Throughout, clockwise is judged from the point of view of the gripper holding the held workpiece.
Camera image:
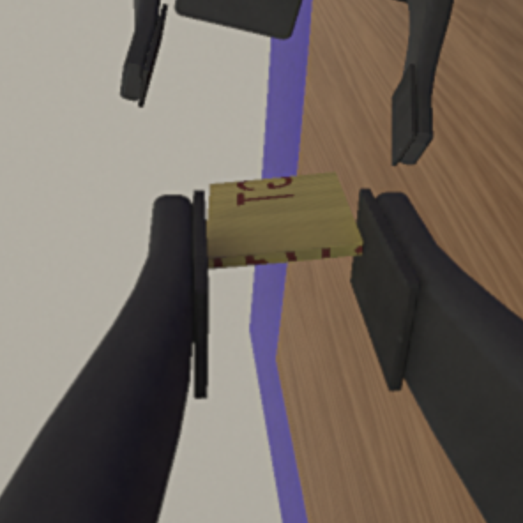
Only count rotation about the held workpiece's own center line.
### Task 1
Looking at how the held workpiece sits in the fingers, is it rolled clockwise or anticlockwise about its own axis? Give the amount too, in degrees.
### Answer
6° anticlockwise

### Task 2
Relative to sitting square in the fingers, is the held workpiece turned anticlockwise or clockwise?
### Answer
anticlockwise

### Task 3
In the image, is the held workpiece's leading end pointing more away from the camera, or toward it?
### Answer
away
